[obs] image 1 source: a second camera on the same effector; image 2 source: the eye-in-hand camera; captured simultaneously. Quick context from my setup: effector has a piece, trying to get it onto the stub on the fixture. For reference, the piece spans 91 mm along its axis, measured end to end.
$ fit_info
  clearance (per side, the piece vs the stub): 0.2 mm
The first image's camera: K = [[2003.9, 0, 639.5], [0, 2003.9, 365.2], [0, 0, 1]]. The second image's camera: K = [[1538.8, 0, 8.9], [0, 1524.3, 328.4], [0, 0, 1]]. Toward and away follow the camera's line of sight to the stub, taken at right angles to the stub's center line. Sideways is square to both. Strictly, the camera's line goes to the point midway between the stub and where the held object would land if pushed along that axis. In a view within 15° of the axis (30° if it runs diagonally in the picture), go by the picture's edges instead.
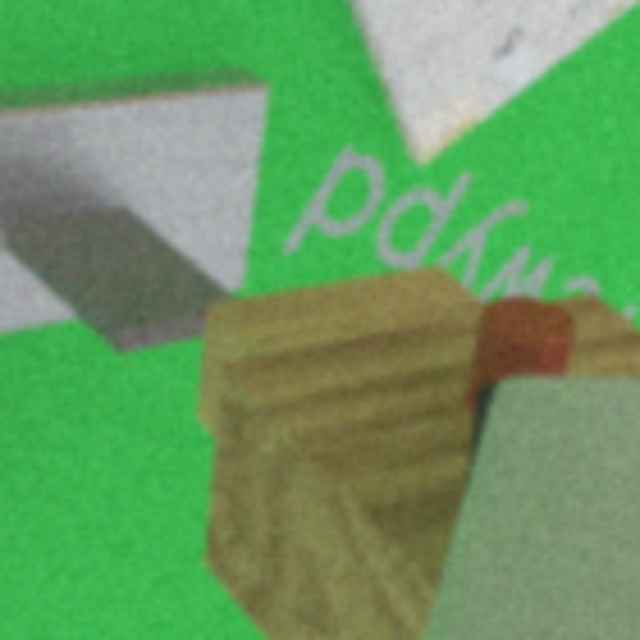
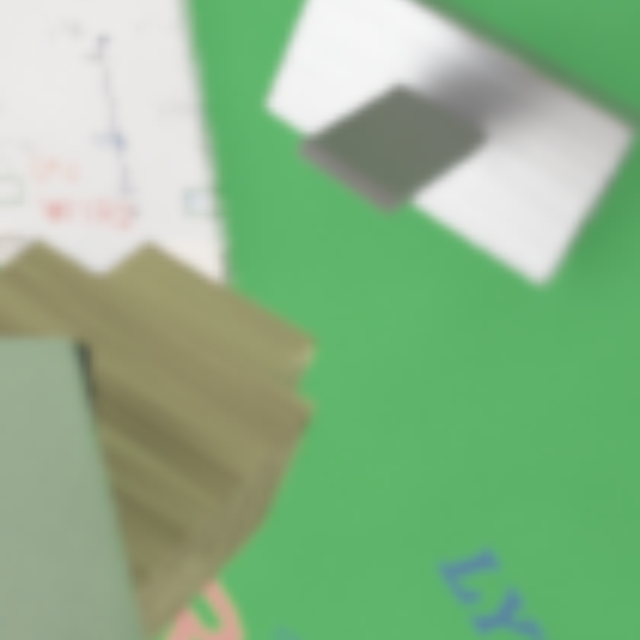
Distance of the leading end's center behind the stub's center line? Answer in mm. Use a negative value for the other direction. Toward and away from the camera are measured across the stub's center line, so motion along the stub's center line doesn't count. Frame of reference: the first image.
-8.3

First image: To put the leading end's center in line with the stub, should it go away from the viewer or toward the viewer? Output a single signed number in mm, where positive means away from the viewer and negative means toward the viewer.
+8.3

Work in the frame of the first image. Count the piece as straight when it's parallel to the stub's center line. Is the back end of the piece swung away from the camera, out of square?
No

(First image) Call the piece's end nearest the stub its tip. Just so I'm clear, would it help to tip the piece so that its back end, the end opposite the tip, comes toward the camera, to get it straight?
No

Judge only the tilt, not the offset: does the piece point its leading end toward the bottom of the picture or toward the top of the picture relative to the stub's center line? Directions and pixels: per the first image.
Up
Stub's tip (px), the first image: (184, 329)
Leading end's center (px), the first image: (321, 339)
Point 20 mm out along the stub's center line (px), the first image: (303, 433)
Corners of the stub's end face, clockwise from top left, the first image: (120, 330), (247, 306), (244, 328), (118, 354)
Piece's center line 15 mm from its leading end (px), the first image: (413, 430)
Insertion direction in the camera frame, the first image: [-0.66, -0.47, 0.59]
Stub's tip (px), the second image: (345, 176)
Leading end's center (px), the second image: (217, 324)
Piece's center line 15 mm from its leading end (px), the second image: (145, 386)
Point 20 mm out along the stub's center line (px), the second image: (249, 238)
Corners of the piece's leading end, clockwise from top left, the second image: (146, 236), (319, 338), (287, 413), (123, 312)
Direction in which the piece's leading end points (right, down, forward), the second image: [0.59, -0.44, 0.67]
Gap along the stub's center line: 22.1 mm
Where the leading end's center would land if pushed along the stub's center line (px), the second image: (322, 252)
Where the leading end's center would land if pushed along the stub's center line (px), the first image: (184, 228)

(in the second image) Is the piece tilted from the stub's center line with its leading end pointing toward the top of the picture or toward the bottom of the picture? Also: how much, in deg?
4° up

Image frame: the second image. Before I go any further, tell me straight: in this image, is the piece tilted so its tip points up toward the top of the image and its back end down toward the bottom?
Yes
